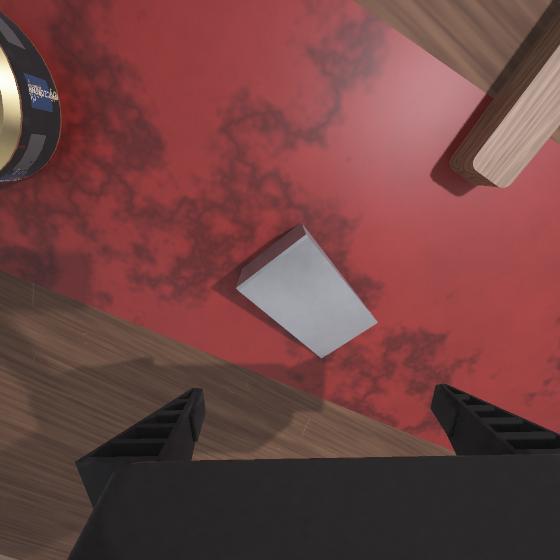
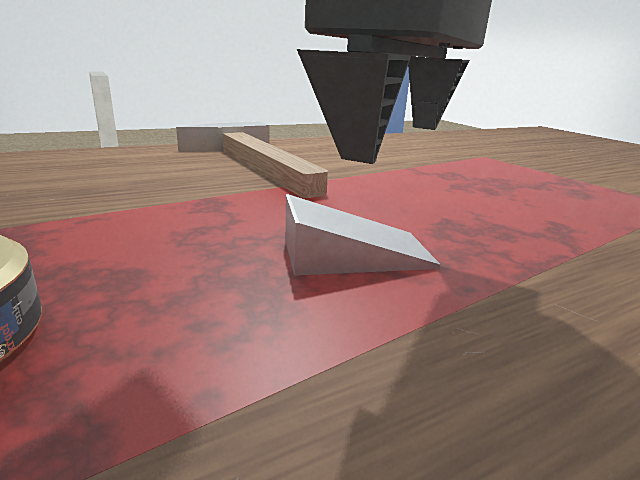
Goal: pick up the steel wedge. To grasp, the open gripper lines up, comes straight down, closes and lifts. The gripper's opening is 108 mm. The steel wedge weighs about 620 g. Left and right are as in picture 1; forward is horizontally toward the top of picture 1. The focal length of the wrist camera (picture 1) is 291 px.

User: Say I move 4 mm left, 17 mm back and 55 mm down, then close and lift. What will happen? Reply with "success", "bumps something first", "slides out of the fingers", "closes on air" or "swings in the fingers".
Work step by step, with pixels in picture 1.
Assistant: Open fingertips: (219, 357) and (380, 355)
Their height above the table: 21 mm
Way in: clear.
Between the pads: nothing. They close 9 mm short of it.
Answer: closes on air

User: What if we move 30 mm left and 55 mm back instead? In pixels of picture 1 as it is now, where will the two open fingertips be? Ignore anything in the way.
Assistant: (158, 479) and (358, 475)

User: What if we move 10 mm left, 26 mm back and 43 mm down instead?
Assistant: (208, 381) and (376, 378)
